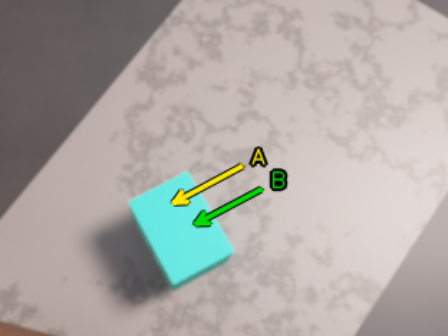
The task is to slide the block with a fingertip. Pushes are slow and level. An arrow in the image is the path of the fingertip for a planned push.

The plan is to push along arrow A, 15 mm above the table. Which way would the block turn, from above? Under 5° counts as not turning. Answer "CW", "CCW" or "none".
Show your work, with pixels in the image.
The push goes from (241, 166) to (174, 202).
In the image, it goes mostly left.
The center of mass is at (179, 234).
The push's line passes above the center of mass.
Pushing left, above the center of mass, turns it counterclockwise.
Answer: CCW
